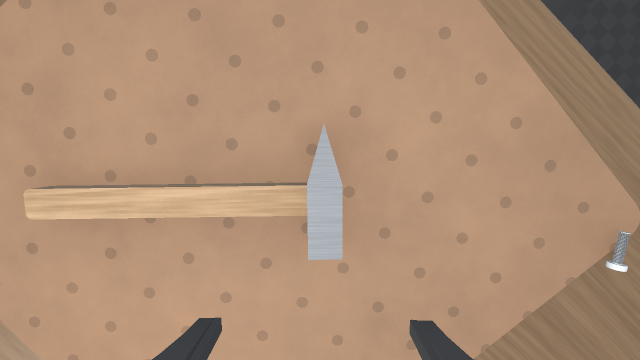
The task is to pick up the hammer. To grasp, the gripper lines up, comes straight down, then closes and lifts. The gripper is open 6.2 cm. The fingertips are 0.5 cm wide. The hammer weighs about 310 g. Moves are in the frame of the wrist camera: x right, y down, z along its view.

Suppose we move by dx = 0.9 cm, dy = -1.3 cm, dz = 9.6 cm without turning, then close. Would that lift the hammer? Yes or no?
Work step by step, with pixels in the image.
Open fingertips: (282, 234) and (380, 235)
Their height above the table: 2.6 cm
Way in: clear.
Between the pads: nothing. They close 0.3 cm short of it.
Answer: No

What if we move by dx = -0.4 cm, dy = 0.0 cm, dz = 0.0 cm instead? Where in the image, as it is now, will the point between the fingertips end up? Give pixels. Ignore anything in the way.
(303, 325)

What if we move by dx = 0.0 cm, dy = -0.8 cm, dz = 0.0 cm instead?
(315, 302)

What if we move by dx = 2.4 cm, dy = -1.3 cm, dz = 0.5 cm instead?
(386, 281)
